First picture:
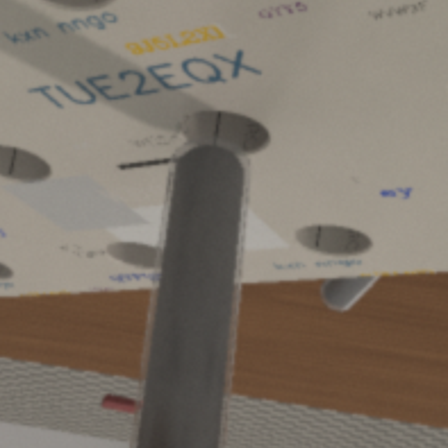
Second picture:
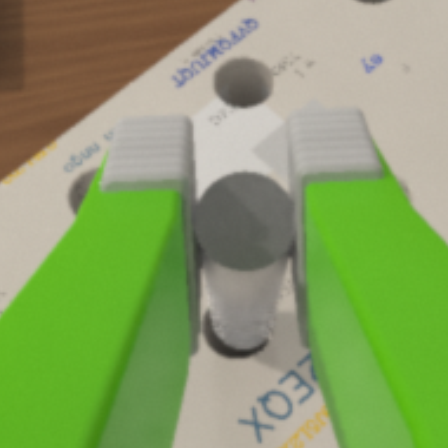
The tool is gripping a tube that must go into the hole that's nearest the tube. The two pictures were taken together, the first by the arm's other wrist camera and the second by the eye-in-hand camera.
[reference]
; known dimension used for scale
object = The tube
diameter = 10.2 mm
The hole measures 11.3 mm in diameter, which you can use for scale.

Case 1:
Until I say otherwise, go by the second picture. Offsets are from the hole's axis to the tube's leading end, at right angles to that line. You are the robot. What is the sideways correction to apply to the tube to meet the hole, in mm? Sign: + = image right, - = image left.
-1 mm
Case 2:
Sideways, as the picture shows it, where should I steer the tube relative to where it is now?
Further left
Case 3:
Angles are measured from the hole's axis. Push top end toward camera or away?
away
